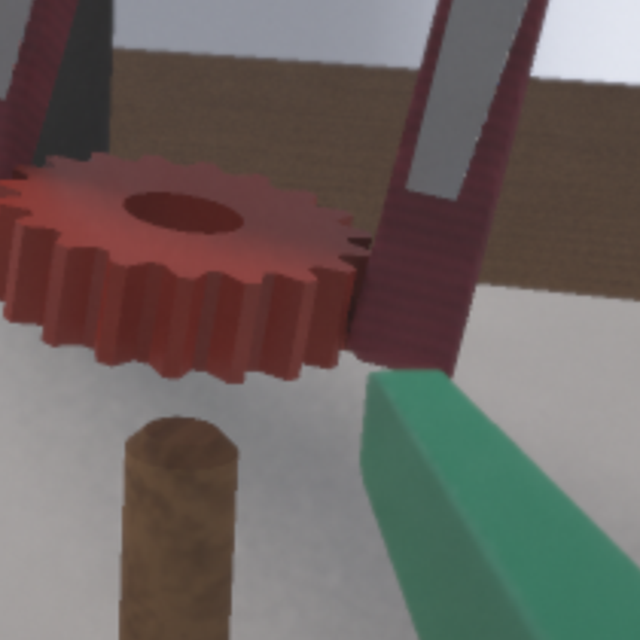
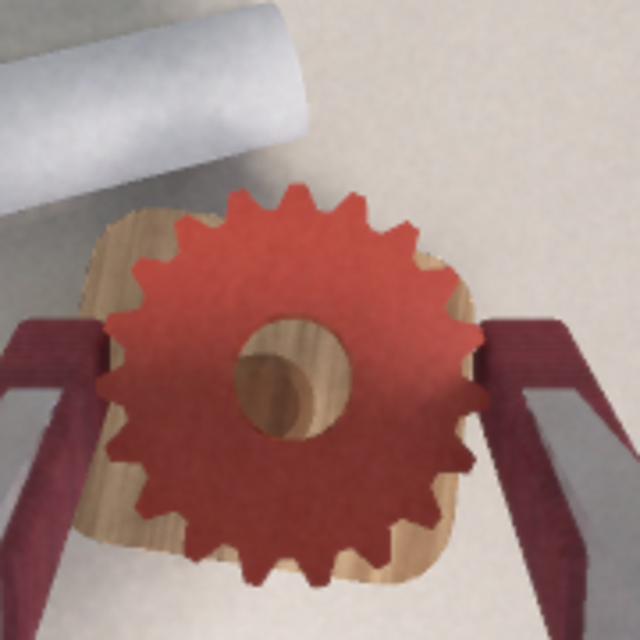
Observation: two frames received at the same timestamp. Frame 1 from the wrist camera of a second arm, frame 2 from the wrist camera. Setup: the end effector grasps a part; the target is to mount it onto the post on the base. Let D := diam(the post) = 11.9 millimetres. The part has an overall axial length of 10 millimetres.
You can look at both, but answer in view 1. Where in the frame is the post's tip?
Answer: (182,430)
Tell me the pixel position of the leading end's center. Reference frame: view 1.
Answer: (167,305)
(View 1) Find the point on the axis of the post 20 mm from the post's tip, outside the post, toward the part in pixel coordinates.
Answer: (189,247)
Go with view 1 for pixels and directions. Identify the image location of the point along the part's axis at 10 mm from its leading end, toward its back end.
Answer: (183,212)
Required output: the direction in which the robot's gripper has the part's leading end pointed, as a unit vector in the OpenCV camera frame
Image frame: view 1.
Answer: [-0.11, 0.94, 0.32]
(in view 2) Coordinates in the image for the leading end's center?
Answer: (292,378)
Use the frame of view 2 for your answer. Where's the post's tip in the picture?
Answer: (266,405)
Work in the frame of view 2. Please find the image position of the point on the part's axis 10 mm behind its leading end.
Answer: (292,376)
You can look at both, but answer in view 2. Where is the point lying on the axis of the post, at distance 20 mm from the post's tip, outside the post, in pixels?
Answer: (287,410)
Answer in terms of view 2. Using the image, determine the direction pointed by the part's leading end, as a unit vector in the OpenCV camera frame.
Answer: [0.00, 0.27, 0.96]
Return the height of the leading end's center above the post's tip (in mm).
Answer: 14.5
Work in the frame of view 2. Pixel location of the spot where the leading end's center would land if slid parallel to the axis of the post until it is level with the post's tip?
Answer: (276,378)
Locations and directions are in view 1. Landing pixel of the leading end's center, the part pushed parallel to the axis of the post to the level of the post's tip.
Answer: (162,438)
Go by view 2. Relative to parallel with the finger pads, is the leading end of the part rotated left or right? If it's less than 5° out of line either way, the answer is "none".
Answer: none
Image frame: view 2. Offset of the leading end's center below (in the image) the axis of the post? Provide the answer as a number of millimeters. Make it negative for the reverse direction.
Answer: -3.0
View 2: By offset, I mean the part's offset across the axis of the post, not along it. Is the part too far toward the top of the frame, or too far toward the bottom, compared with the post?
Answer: Too far toward the top
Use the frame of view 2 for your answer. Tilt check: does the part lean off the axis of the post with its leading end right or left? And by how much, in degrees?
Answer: 7° right
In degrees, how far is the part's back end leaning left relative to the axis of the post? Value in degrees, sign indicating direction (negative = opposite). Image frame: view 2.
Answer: 7
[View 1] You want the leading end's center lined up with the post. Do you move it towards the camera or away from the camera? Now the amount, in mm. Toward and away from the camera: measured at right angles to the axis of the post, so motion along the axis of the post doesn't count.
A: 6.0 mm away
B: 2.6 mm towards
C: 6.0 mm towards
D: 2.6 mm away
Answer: D
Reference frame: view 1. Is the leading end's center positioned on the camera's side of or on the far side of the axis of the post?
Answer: Camera's side
